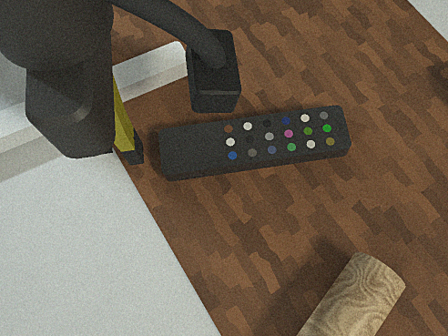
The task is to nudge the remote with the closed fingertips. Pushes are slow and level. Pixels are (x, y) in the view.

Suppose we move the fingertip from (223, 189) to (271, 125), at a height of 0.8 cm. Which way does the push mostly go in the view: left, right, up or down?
up

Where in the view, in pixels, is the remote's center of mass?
(254, 142)

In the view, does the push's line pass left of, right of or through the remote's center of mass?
Through it

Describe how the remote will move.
It slides along with almost no turn.
